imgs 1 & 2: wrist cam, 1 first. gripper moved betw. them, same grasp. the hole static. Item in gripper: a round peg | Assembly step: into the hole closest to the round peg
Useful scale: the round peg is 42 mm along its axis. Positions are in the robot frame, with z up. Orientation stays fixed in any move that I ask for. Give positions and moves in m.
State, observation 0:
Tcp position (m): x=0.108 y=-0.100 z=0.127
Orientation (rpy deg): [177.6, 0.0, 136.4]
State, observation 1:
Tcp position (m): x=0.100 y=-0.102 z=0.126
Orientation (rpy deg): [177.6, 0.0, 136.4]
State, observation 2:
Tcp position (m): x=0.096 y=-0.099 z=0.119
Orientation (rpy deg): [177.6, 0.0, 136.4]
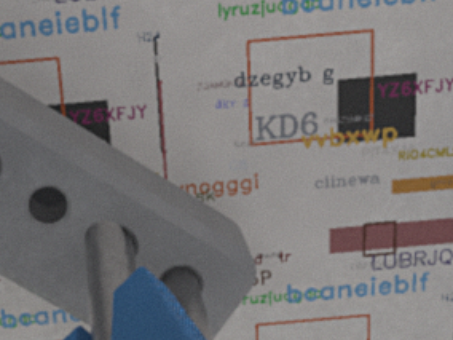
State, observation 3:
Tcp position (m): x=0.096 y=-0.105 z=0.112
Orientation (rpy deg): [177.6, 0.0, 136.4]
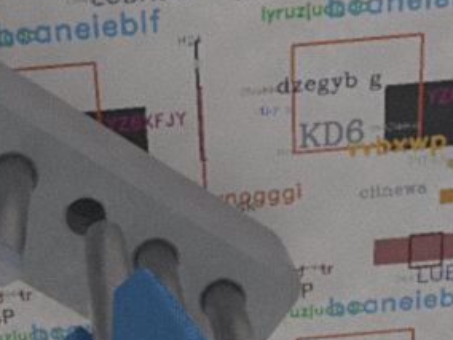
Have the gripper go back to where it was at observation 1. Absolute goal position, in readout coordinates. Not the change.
x=0.100 y=-0.102 z=0.126
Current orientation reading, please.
[177.6, 0.0, 136.4]
